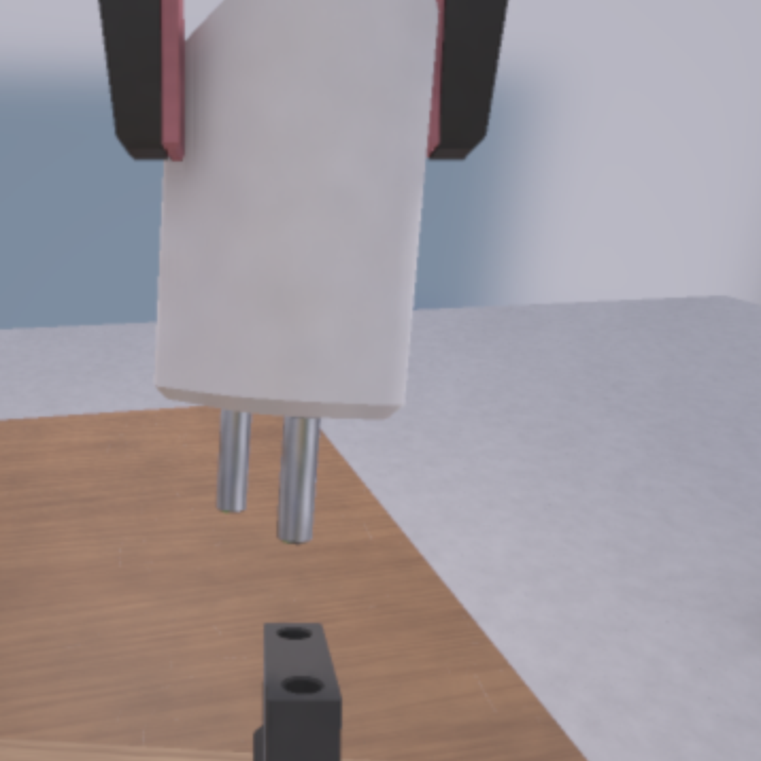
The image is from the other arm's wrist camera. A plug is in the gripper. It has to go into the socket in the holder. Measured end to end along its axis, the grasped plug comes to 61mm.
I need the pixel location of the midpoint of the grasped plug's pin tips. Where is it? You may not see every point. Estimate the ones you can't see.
(259, 525)
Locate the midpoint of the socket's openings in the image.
(298, 656)
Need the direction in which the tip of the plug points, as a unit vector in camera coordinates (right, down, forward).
[-0.06, 0.99, 0.13]
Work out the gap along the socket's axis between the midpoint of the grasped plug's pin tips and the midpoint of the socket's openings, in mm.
19.8
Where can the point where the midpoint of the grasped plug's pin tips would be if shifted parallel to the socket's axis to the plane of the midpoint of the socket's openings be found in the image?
(258, 668)
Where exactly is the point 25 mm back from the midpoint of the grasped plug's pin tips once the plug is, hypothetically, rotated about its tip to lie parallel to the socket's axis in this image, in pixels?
(260, 332)
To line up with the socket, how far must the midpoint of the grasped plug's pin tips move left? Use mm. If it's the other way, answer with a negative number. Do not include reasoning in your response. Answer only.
-5.4
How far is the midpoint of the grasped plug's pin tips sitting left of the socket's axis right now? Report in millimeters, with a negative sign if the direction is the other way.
+5.4
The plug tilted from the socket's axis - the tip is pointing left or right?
left
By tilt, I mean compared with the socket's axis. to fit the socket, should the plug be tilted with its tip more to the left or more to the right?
right
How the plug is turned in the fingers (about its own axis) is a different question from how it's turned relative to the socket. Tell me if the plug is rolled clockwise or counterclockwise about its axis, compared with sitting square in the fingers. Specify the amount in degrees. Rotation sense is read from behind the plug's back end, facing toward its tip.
27° counterclockwise
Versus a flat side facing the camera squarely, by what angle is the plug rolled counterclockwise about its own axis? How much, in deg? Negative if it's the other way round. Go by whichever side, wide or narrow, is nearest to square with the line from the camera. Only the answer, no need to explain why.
+27
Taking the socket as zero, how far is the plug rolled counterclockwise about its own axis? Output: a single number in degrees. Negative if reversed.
+25
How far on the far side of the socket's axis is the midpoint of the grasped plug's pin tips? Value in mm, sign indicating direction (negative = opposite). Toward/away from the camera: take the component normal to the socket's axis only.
-4.6
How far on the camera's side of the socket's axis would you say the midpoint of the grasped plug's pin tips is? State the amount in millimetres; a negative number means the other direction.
+4.6
